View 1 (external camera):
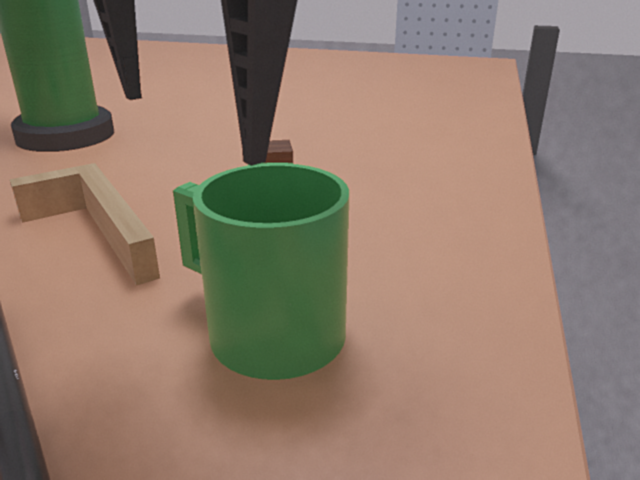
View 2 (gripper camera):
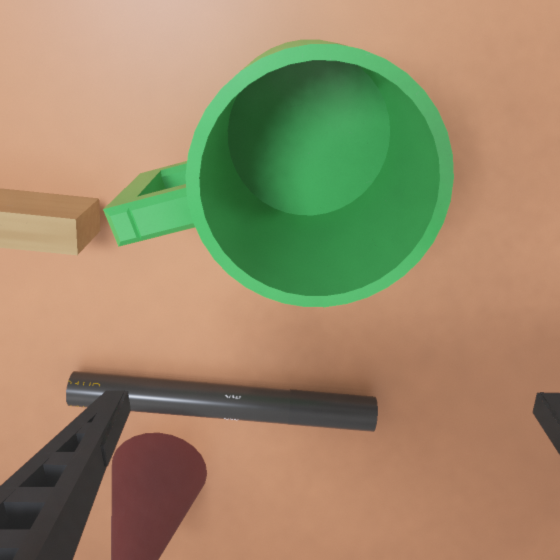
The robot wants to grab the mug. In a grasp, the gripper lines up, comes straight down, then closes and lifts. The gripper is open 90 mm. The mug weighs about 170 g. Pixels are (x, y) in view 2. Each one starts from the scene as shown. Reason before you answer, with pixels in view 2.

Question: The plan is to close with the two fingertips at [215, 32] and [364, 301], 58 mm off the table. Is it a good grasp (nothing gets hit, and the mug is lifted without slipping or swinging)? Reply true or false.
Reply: Way in: clear.
The fingers overlap it by 20 mm from their tips.
Width at the pads: 67 mm
Once gripped, the pads press on it about 10° from head-on.
Weight: about 170 g
Center of mass: [293, 158], 4 mm horizontally from the middle of where it's gripped
The pads can hold that.
Answer: true

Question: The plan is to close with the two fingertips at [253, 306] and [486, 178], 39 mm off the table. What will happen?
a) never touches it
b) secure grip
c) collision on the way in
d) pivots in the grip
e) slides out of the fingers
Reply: Way in: clear.
The fingers overlap it by 39 mm from their tips.
They meet a corner or a slope.
That's too steep for friction to hold.
Answer: e

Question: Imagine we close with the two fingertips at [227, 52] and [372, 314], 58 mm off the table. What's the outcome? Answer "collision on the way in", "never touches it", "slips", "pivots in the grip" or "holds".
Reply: Way in: clear.
The fingers overlap it by 20 mm from their tips.
Width at the pads: 68 mm
Once gripped, the pads press on it about 10° from head-on.
Weight: about 170 g
Center of mass: [293, 158], 3 mm horizontally from the middle of where it's gripped
The pads can hold that.
Answer: holds

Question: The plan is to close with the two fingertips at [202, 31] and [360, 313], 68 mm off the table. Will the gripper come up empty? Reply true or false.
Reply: Way in: clear.
The fingers overlap it by 11 mm from their tips.
Width at the pads: 66 mm
Once gripped, the pads press on it about 10° from head-on.
Weight: about 170 g
Center of mass: [293, 158], 2 mm horizontally from the middle of where it's gripped
The pads can hold that.
Answer: false

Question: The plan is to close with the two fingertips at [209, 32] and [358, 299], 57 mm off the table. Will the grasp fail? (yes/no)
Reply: Way in: clear.
The fingers overlap it by 21 mm from their tips.
Width at the pads: 66 mm
Once gripped, the pads press on it about 10° from head-on.
Weight: about 170 g
Center of mass: [293, 158], 1 mm horizontally from the middle of where it's gripped
The pads can hold that.
Answer: no
